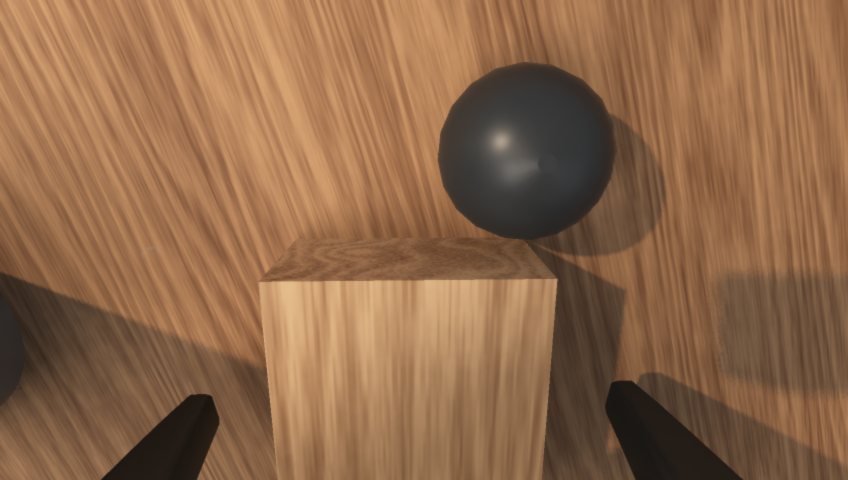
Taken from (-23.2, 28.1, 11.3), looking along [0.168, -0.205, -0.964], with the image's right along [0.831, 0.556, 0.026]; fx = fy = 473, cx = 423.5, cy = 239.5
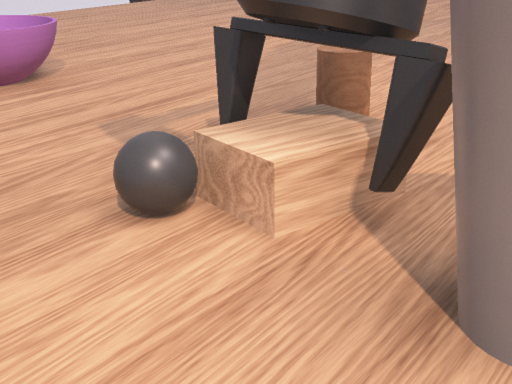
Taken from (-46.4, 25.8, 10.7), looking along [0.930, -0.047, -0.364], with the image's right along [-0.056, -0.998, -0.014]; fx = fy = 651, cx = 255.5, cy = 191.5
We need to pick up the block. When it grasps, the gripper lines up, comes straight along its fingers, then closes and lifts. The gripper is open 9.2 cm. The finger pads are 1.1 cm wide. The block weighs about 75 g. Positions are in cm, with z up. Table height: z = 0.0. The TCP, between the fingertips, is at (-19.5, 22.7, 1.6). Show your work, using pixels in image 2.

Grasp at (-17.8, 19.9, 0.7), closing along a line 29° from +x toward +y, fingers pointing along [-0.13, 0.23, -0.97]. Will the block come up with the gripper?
Open fingertips: (293, 142) and (423, 196)
Their height above the table: 0.7 cm
Way in: clear.
The fingers overlap it by 2.5 cm from their tips.
Width at the pads: 5.6 cm
Once gripped, the pads press on it head-on.
Weight: about 75 g
Center of mass: (301, 162)
The pads can hold that.
Answer: Yes
